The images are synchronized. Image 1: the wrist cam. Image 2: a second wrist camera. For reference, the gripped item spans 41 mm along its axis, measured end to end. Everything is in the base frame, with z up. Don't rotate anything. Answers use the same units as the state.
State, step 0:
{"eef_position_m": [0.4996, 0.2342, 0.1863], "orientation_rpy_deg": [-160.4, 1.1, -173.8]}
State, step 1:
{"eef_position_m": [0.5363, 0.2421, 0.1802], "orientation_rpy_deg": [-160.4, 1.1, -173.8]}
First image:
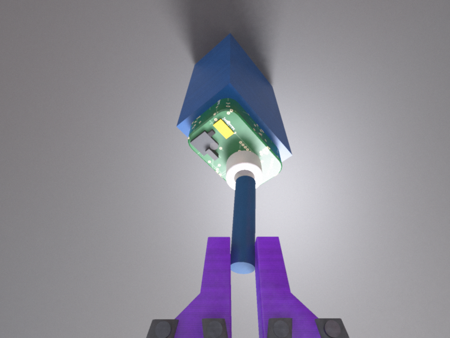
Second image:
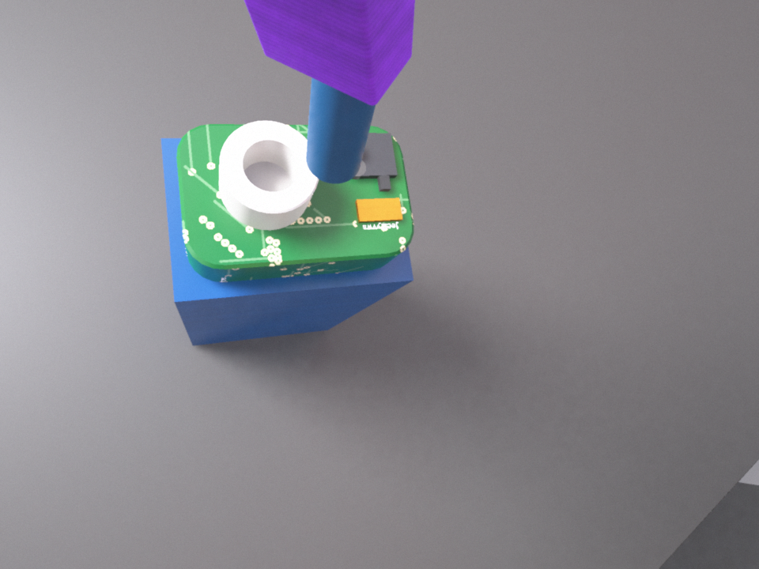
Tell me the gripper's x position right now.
0.5363 m

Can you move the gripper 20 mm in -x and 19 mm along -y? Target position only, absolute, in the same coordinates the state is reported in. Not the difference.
[0.5163, 0.2231, 0.1802]

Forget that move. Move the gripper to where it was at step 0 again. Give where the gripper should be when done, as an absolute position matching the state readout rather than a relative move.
[0.4996, 0.2342, 0.1863]
